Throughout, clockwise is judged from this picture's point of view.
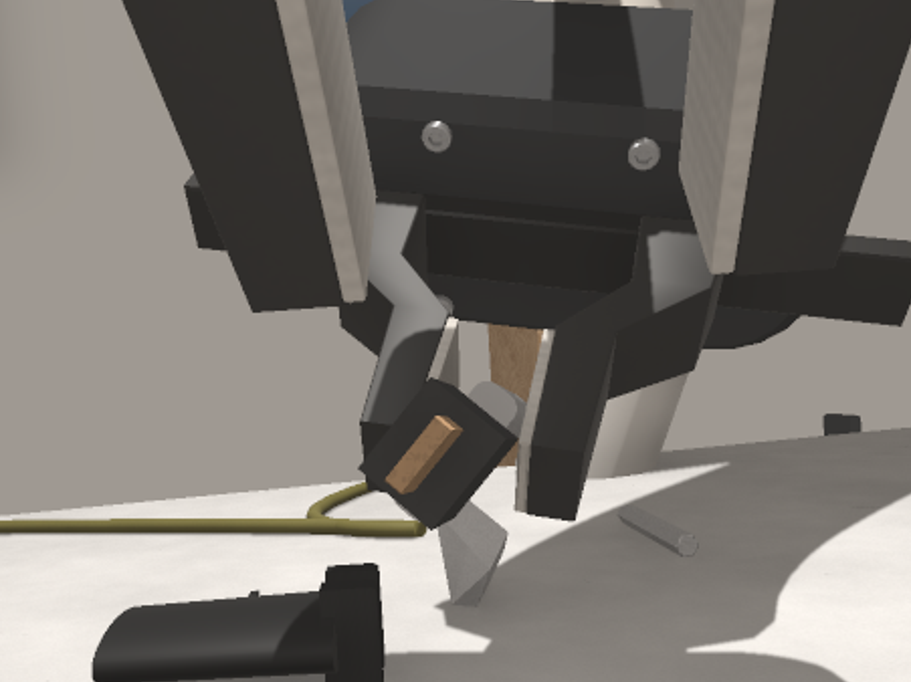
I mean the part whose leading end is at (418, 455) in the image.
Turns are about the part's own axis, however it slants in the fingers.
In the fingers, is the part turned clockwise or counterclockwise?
clockwise

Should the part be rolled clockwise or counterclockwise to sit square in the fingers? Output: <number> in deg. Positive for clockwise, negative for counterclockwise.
-31
